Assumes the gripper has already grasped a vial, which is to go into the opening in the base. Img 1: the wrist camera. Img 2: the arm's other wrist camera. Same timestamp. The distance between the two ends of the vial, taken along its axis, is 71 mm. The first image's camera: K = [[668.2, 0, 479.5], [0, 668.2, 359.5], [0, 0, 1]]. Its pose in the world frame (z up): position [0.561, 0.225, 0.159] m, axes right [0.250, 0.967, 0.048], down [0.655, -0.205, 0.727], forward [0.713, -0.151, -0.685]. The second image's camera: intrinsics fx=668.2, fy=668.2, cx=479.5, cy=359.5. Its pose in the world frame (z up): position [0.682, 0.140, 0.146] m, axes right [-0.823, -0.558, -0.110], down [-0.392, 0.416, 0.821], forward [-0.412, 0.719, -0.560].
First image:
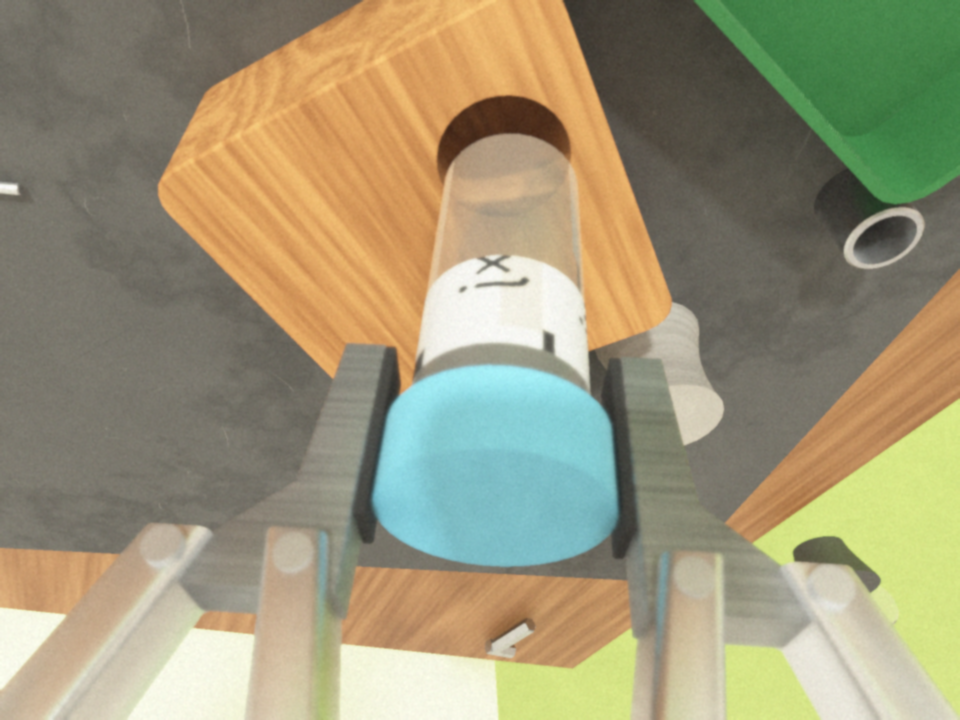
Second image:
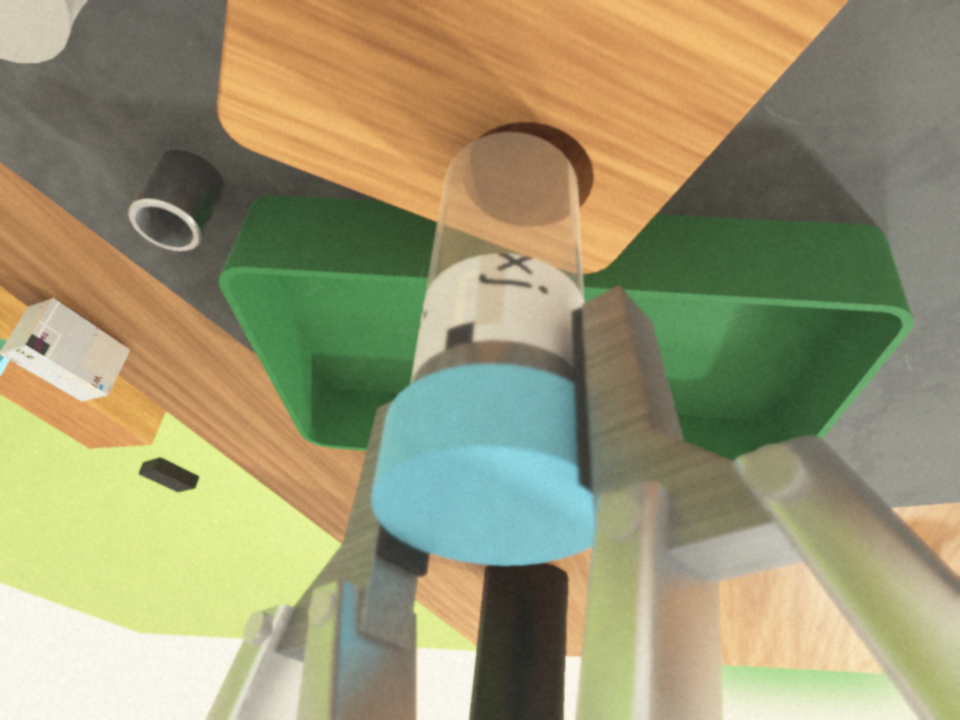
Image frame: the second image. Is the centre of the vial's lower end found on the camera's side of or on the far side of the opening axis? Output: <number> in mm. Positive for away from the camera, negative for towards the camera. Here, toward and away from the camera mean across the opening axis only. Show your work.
The second image: leading end at [510, 189], opening at [527, 178]
The first image: leading end at [510, 191], opening at [503, 160]
Let g be the gap along the axis, d the offset away from the second image's camera, and s the offset to the right in the second image
s ≈ -3.1 mm
In the second image it looks 2.5 mm out along the axis: 0.65 g + 0.76 d + 0.01 s = 2.5
In the first image it looks 6.0 mm out along the axis: 0.51 g - 0.53 d - 0.68 s = 6.0
Solving: g = 5.9 mm, d = -1.7 mm
So: -1.7

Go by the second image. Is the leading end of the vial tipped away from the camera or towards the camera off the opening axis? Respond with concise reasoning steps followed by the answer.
If it were straight, the vial would be seen about 41° from end-on
It's seen about 35° from end-on
Its rear end leans 41 - 35 = 6° towards the camera, so its leading end points away from the camera
So: Away

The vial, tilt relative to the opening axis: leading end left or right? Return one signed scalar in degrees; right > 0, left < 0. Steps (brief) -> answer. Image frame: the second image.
Leading end at [510, 189]
50 mm back along its center line: [499, 387]
If it were straight, that would be at [483, 406]
The difference has a component of 14.6 px right
At about 6.52 px/mm, that's 14.6 / 6.52 = 2.2 mm
Its rear end leans asin(2.2 / 50) = 3° that way, so its leading end points left
So: -3

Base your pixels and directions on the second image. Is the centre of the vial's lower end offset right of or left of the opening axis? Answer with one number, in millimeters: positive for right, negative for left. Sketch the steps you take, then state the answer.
Leading end at [510, 189], opening at [527, 178]
Gap along the axis ≈ 5.9 mm
Pushed straight in, it lands at [512, 170]
Its miss has a component of 15.1 px left
Scale that way ≈ 4.89 px/mm
Offset = 15.1 / 4.89 = 3.1 mm
So: -3.1
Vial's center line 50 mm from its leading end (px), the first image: [500, 389]
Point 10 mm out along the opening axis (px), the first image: [507, 188]
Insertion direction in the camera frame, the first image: [-0.05, -0.73, 0.68]
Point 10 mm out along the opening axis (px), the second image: [523, 212]
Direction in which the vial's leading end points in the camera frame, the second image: [0.06, -0.76, 0.65]
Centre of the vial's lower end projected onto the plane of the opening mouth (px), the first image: [508, 175]

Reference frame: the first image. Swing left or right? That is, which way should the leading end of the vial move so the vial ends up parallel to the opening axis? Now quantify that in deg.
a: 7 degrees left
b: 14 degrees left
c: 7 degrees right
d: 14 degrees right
a

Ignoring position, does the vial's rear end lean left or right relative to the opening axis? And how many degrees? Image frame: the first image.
Left, 7 degrees
